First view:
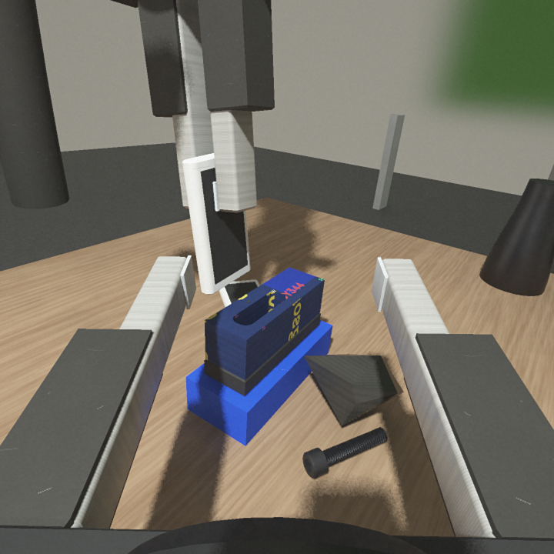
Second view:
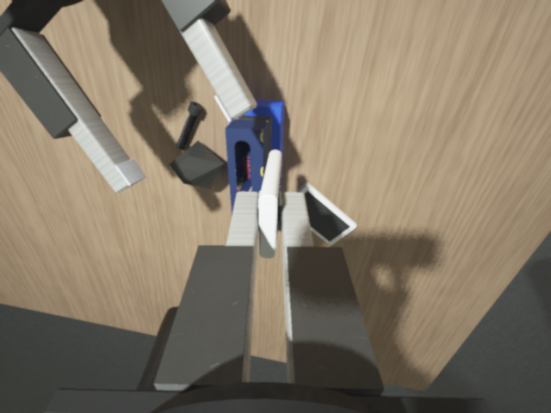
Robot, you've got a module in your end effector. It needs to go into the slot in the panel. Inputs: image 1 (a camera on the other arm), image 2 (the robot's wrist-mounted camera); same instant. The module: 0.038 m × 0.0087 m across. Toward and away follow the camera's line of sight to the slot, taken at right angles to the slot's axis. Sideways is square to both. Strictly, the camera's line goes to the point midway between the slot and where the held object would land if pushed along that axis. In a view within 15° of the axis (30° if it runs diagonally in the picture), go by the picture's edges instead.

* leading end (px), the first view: (227, 280)
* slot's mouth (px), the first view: (261, 307)
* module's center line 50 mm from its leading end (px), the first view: (217, 195)
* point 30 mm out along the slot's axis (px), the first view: (264, 258)
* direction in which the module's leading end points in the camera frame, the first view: [0.04, 0.89, 0.45]
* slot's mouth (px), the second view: (243, 167)
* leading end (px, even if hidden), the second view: (274, 175)
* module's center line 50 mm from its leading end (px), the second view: (270, 209)
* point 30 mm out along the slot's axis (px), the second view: (232, 185)
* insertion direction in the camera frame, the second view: [0.17, -0.53, 0.83]
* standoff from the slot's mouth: 7.8 mm
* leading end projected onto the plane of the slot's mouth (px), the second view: (276, 171)
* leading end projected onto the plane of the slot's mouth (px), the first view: (227, 292)
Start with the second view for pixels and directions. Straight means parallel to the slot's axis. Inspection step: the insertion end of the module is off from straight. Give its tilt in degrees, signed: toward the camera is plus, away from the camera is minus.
-5°
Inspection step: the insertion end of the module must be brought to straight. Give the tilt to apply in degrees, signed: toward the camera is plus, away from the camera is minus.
5°
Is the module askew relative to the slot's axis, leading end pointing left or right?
left
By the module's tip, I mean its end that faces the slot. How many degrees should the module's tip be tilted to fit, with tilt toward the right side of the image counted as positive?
3°
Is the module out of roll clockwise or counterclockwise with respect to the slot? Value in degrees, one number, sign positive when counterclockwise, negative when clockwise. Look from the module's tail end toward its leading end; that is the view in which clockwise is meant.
0
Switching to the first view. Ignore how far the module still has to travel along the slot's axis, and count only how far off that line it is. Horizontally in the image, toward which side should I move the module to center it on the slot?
The right.
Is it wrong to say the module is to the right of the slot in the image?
Yes
